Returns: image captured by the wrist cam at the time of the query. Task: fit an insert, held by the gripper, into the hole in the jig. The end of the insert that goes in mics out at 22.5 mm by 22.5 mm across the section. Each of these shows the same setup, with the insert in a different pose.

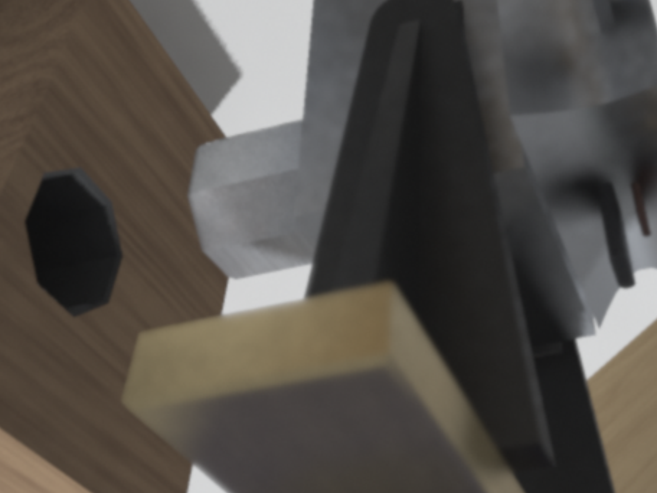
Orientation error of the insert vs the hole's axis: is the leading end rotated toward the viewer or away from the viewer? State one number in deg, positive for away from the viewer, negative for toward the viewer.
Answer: 0.0
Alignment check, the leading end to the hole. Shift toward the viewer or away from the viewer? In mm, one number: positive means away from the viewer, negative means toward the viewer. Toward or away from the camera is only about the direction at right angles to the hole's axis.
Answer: 0.0
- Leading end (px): (224, 207)
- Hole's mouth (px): (77, 239)
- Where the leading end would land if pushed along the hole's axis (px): (77, 240)
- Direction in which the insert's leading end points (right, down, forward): [-0.95, 0.23, 0.20]
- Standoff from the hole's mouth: 28.1 mm

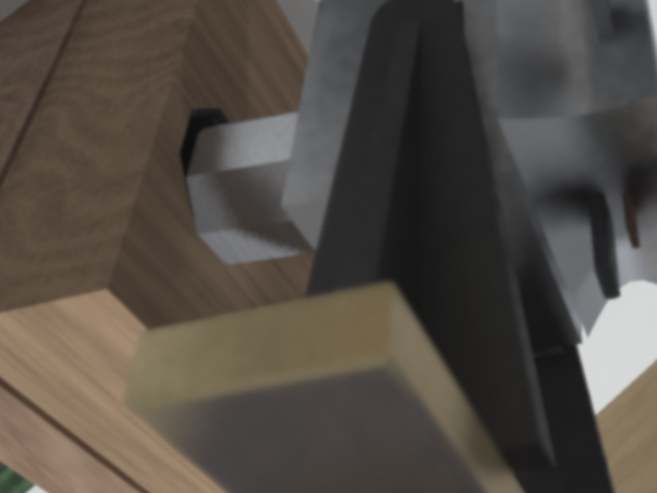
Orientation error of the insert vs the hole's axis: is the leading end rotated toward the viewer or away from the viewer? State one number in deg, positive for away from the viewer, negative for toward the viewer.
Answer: 1.6
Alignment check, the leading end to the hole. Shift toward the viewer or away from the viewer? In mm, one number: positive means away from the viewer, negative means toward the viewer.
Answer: 2.5
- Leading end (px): (223, 192)
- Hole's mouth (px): (221, 178)
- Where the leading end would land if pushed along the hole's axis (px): (218, 193)
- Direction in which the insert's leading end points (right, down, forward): [-0.96, 0.17, 0.24]
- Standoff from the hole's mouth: 1.0 mm

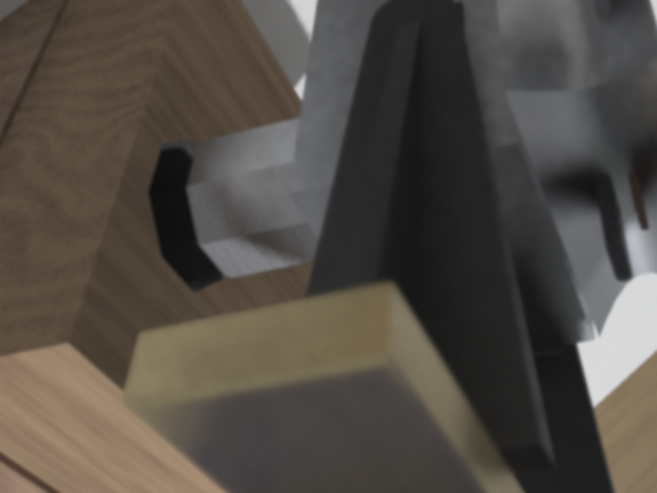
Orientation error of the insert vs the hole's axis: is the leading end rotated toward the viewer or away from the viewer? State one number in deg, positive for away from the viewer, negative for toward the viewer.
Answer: 0.0
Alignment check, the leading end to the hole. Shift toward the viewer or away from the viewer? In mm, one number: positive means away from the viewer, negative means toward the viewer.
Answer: 0.0
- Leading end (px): (223, 206)
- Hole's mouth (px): (192, 213)
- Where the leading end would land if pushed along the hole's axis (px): (192, 213)
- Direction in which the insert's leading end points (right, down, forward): [-0.95, 0.23, 0.20]
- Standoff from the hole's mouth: 5.6 mm

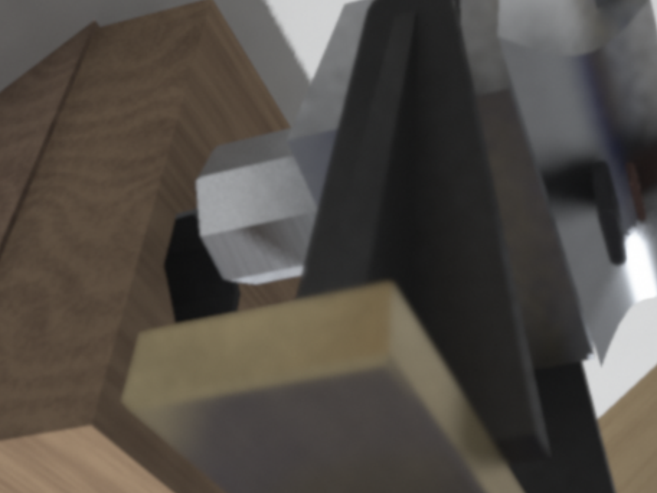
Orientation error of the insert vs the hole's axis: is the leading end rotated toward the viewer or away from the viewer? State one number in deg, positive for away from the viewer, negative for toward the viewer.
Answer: 0.7
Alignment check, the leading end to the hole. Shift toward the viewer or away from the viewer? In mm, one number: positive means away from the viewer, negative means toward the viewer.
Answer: 3.8
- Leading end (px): (230, 216)
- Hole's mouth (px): (204, 280)
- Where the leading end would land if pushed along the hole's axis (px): (184, 226)
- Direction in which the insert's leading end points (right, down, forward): [-0.95, 0.23, 0.20]
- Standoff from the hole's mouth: 8.6 mm

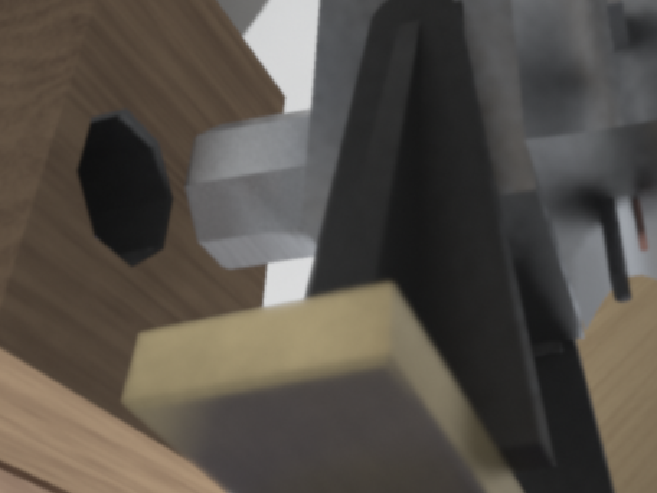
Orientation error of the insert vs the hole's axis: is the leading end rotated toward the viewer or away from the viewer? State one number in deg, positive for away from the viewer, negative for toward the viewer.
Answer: -2.4
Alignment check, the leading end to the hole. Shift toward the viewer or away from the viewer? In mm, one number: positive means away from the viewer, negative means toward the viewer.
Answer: -5.3
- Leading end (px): (218, 196)
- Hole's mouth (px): (129, 185)
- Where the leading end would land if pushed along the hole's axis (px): (152, 210)
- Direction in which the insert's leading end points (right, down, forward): [-0.97, 0.17, 0.17]
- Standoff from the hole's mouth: 12.5 mm
